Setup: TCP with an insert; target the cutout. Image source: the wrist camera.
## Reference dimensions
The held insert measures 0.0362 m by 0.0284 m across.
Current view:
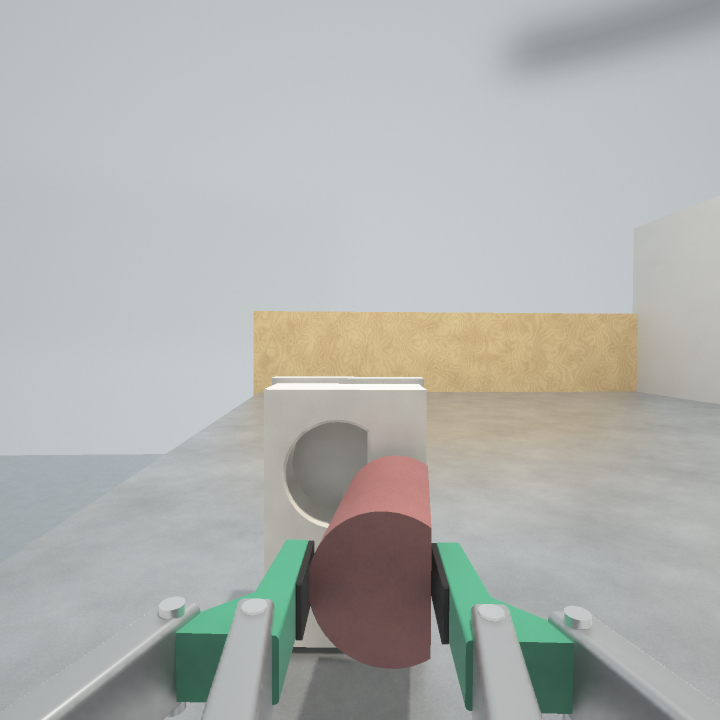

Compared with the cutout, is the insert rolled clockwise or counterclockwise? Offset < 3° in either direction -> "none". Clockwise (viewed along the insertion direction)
none
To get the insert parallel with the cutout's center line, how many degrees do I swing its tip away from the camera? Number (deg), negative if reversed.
0
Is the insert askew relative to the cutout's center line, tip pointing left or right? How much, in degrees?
7° right
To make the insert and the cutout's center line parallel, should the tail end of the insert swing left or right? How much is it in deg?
7° right
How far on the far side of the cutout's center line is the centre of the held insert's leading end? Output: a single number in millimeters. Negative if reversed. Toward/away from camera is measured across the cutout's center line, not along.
10.1
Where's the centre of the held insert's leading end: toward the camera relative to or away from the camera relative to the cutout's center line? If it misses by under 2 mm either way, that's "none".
away
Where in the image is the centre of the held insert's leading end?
[397, 507]
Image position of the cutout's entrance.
[337, 474]
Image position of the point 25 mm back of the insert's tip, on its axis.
[393, 536]
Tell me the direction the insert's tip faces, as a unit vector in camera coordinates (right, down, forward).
[0.14, -0.02, 0.99]
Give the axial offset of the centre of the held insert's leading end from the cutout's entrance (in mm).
5.9
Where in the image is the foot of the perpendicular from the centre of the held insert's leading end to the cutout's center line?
[336, 479]
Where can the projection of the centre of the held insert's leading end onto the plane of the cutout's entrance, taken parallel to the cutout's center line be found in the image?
[396, 502]
